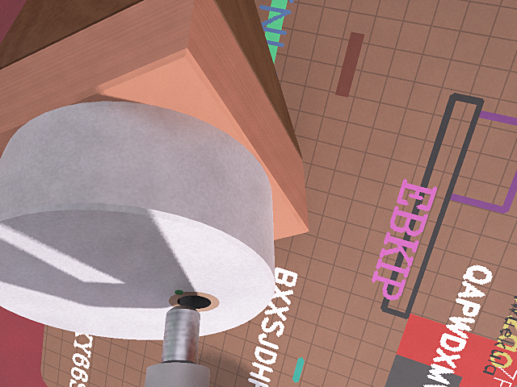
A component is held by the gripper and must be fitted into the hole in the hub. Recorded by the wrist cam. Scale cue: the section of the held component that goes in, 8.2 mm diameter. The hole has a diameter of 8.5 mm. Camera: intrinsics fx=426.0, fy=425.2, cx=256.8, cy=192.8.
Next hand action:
Tilt the component's rear end 2.3 degrees nearer to the camera, pivoting on its tip. Shift the component 2 mm to the right and 2 mm further from the camera. Then guide it straight in.

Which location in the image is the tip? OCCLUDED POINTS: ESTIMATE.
x=183, y=309

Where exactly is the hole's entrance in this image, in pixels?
x=194, y=302

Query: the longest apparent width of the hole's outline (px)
34

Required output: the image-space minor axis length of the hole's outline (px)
13

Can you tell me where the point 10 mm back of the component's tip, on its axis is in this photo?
x=180, y=351

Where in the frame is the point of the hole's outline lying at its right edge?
x=211, y=303

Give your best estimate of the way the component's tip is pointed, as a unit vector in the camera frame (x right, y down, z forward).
[-0.01, -0.82, 0.57]

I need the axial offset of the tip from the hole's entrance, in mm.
3

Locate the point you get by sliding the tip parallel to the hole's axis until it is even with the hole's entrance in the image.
x=184, y=298
